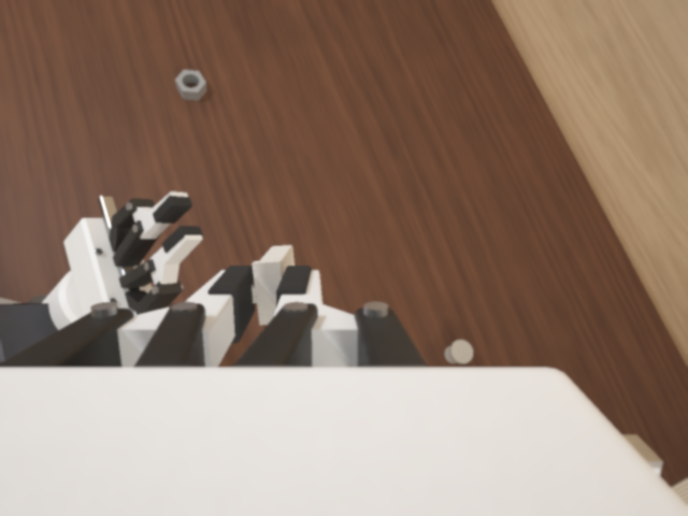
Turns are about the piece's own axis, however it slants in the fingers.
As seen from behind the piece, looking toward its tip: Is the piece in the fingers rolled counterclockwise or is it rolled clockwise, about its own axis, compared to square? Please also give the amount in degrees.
counterclockwise, 5°
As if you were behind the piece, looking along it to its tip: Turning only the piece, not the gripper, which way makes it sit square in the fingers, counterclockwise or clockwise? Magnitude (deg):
clockwise, 5°
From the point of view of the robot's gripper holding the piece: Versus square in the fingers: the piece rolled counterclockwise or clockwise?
counterclockwise
